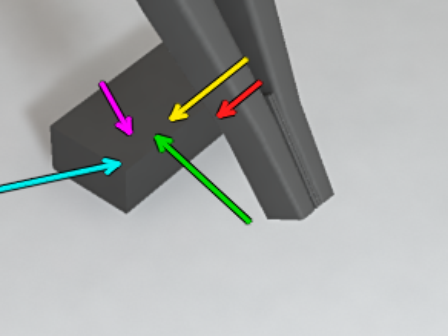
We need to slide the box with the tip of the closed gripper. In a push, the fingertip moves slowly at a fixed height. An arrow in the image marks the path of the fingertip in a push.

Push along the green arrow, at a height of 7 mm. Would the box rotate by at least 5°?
No.
